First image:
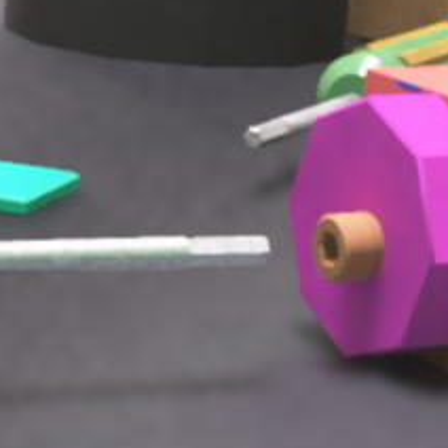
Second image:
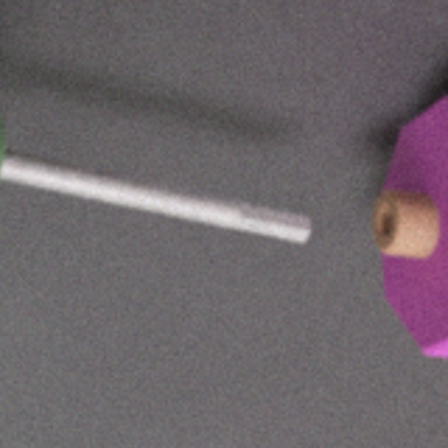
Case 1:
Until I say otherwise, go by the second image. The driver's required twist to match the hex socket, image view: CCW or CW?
CW

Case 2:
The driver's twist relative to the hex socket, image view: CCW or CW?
CCW

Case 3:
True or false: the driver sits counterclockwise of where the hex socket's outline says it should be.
True.

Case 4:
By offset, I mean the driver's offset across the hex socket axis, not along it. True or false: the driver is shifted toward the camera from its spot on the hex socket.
False

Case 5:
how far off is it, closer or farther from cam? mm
farther, 1 mm

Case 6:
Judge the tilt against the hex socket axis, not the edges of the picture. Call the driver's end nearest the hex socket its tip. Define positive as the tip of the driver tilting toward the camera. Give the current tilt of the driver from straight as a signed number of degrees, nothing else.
-5

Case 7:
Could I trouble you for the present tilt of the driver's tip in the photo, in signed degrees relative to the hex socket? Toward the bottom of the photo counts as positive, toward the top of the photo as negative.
+5°

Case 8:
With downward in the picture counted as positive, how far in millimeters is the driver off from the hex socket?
+2 mm

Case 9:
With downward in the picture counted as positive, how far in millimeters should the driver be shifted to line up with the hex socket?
-2 mm

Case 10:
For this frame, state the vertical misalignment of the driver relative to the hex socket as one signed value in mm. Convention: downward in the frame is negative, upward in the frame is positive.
-2 mm
